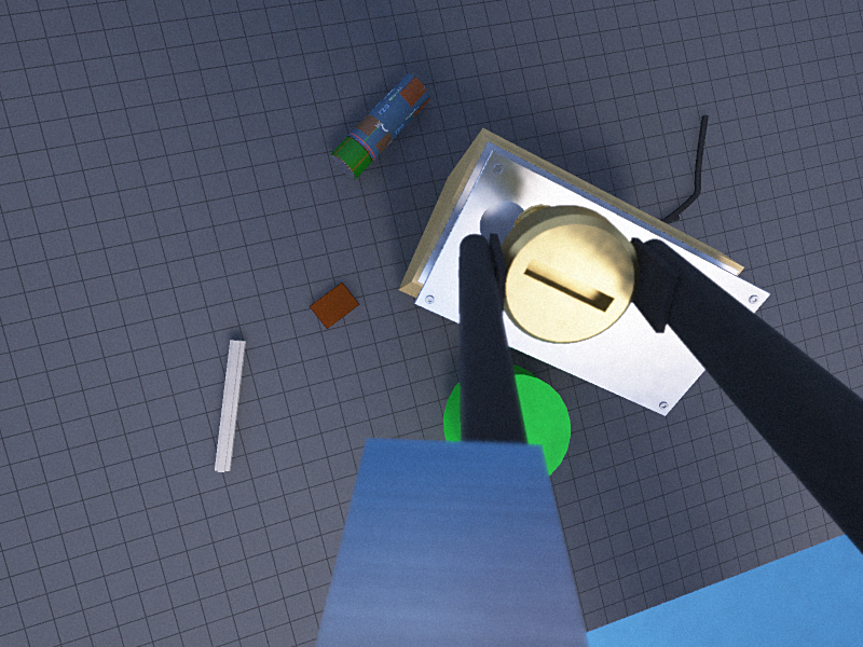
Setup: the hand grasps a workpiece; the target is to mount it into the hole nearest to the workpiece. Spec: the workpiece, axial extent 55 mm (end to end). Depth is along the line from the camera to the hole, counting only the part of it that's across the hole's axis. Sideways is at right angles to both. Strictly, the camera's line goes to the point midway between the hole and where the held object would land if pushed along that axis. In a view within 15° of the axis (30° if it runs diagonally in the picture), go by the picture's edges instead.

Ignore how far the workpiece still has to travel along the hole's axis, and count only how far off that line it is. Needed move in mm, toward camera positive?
-1.5 mm
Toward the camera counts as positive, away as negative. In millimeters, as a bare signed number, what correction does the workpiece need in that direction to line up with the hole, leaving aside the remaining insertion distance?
-1.5
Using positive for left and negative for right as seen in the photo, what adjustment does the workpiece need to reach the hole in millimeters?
+11.7 mm
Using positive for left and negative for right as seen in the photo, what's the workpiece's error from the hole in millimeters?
-11.7 mm
